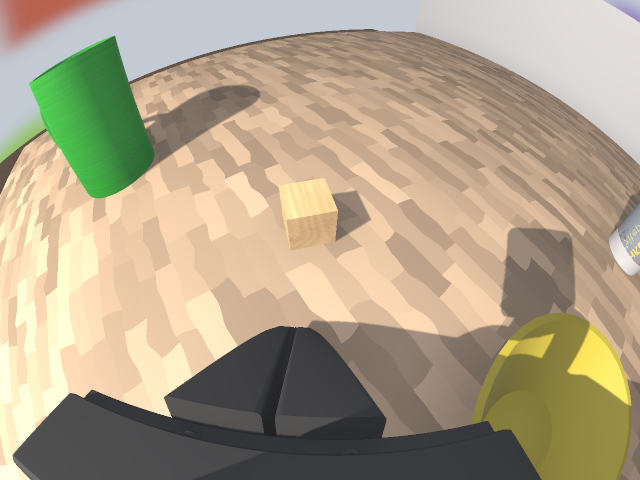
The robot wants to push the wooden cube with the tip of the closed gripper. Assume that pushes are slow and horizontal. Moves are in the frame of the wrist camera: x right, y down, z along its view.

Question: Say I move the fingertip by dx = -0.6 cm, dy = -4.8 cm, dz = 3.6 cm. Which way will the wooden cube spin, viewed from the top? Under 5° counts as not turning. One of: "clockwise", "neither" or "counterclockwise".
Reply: clockwise
